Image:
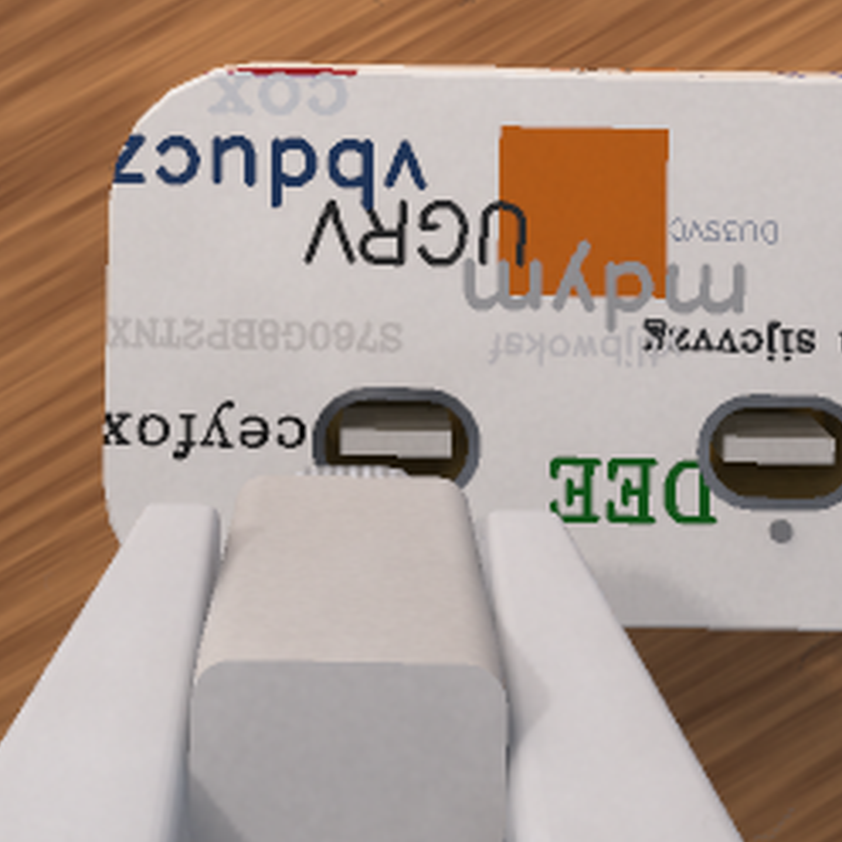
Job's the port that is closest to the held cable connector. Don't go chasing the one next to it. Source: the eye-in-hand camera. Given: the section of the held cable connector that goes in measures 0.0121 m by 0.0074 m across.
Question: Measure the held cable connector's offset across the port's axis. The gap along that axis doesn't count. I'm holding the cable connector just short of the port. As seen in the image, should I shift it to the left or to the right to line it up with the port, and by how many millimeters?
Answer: To the right, 3.8 mm

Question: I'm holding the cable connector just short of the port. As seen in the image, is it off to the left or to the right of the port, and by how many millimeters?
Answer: To the left, 3.8 mm

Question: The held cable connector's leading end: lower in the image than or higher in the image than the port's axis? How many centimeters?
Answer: Lower, 0.19 cm

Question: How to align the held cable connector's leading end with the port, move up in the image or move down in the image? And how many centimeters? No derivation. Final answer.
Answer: Up, 0.19 cm
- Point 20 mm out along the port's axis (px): (401, 507)
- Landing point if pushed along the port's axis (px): (353, 466)

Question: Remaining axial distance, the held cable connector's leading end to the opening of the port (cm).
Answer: Hard to tell from nearly end-on: roughly 1.00 to 2.80 cm. A side view would help.
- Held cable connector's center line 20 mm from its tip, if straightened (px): (350, 591)
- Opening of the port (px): (396, 445)
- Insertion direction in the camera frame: [0.00, 0.02, 1.00]
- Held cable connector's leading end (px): (352, 511)
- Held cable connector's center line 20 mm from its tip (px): (350, 591)
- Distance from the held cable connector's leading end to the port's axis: 0.42 cm
